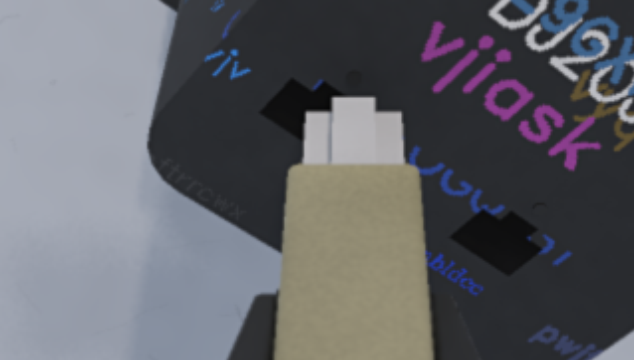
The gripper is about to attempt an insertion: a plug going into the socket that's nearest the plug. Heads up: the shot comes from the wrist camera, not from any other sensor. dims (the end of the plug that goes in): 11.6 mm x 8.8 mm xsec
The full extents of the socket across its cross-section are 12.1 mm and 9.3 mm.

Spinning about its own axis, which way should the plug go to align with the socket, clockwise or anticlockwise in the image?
It should go clockwise.
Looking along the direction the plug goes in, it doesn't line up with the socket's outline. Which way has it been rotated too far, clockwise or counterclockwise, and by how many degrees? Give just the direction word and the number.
counterclockwise 40
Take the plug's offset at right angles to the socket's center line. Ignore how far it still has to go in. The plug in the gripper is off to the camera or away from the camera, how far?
To the camera, 2.6 mm.
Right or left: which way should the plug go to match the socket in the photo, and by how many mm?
Left, 5.3 mm
